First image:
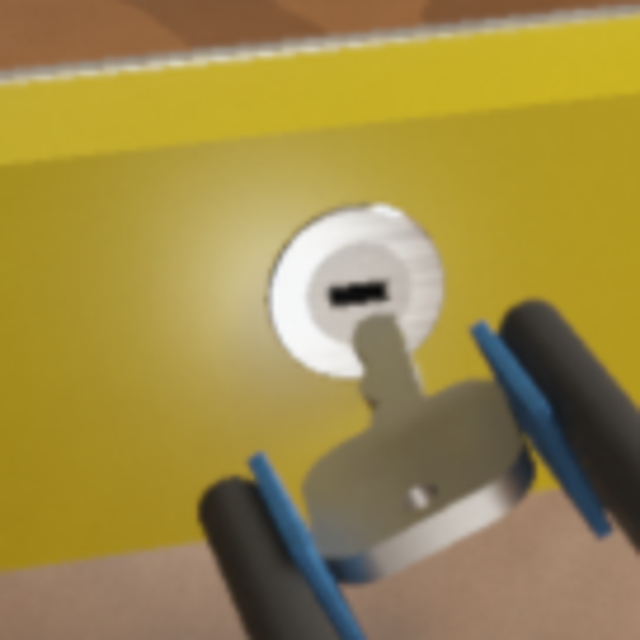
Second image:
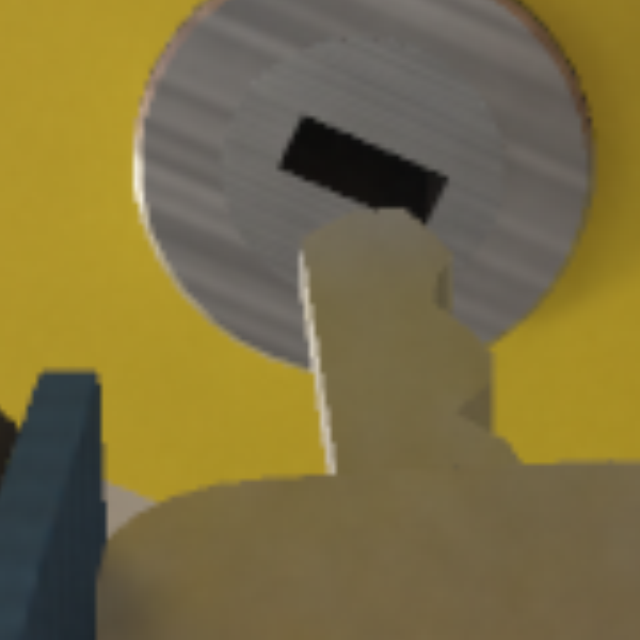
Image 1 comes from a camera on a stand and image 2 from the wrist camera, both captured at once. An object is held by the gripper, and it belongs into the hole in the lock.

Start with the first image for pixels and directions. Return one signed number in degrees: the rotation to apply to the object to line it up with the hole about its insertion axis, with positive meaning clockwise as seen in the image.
24.9
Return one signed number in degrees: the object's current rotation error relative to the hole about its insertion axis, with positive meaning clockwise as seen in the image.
-24.9
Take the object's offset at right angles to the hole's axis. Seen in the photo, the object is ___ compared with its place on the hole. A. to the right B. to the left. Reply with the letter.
B
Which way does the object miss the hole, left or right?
left
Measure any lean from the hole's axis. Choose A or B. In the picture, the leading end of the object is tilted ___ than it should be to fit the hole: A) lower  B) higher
B
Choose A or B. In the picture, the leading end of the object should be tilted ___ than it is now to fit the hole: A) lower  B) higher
A
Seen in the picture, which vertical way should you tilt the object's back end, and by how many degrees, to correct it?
Up, 3.6°
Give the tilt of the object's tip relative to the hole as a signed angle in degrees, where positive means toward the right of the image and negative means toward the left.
+6.0°
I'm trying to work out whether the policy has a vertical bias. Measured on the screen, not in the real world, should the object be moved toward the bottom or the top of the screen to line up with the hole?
Top
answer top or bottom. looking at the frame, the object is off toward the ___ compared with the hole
bottom
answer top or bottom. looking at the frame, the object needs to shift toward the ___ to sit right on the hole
top
